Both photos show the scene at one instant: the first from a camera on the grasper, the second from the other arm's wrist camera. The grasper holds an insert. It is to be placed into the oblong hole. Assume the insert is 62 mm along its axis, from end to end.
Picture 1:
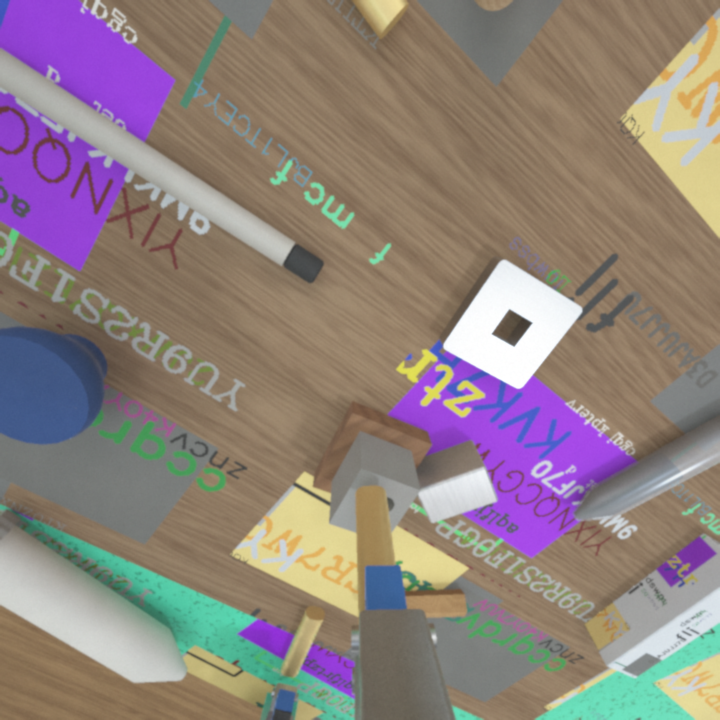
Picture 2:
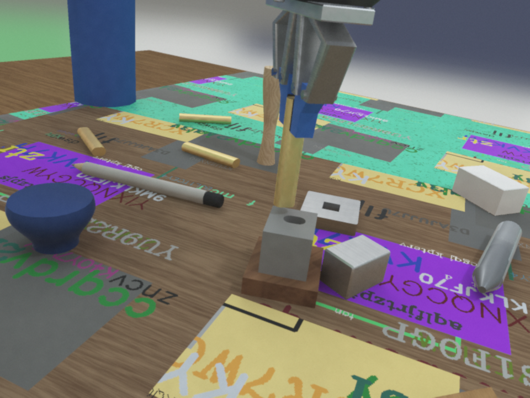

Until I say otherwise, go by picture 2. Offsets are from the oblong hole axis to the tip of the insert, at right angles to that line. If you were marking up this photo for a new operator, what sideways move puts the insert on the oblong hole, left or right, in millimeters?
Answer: Right, 7.3 mm
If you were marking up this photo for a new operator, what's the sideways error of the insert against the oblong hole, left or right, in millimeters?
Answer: Left, 7.3 mm
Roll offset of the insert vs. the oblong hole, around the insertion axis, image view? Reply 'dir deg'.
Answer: ccw 25
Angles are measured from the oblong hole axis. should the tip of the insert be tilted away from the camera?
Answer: yes
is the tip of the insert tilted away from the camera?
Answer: no
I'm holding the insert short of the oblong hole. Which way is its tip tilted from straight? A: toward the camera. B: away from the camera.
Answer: A
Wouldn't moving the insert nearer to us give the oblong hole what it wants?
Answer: Yes
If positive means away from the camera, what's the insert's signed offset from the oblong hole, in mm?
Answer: +7.5 mm
